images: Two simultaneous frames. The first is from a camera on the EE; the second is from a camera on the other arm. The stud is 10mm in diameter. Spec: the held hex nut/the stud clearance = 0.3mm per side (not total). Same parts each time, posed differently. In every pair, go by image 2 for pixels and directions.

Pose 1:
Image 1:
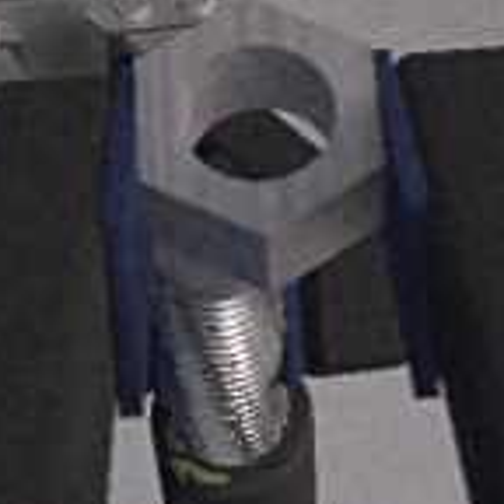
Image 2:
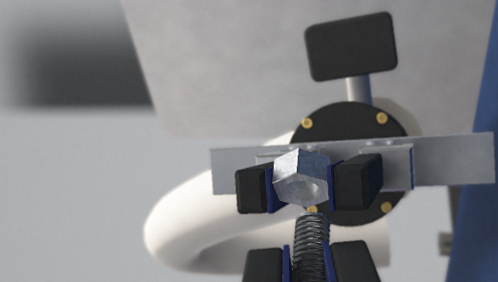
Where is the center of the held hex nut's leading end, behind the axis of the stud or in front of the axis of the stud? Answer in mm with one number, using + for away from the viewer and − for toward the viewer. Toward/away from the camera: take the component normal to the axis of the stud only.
1.9

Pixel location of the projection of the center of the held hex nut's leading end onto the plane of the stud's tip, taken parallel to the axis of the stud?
(299, 223)

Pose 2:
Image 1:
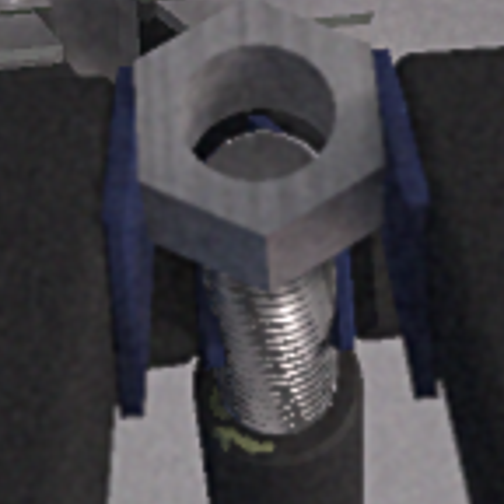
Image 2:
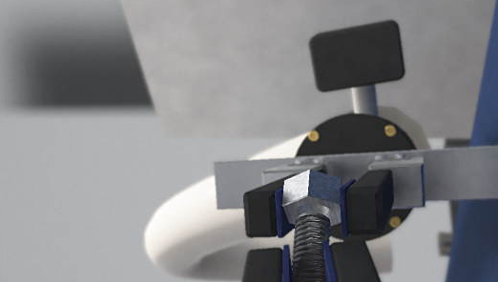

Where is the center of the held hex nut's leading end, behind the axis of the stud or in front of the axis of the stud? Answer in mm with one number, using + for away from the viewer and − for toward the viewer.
0.0

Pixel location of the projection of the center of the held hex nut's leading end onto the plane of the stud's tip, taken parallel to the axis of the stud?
(313, 220)
